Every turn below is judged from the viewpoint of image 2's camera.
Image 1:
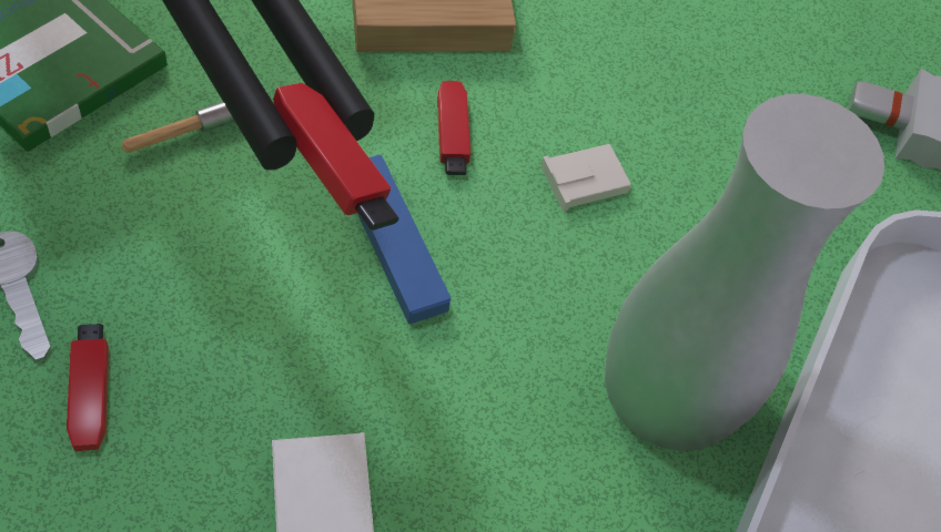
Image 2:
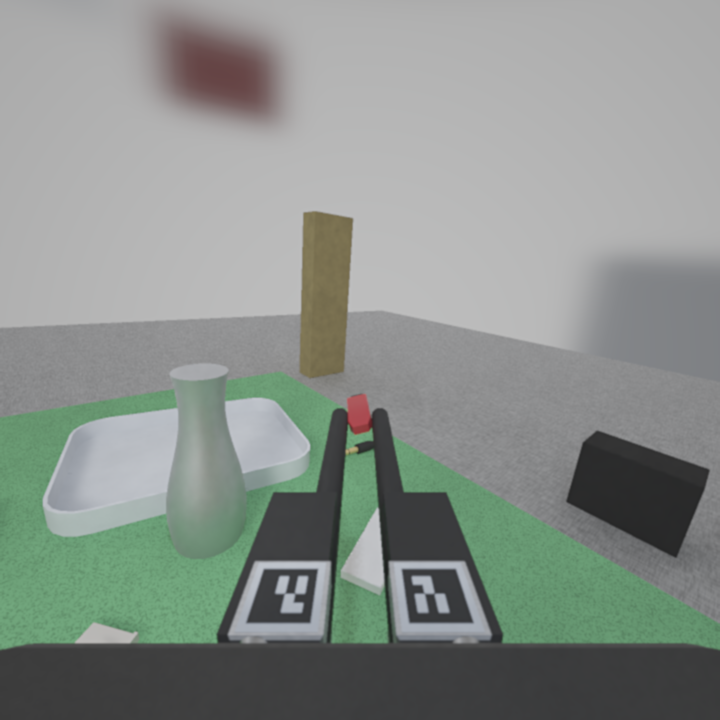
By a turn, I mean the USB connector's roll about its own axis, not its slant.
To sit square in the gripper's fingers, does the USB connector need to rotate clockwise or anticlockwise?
clockwise
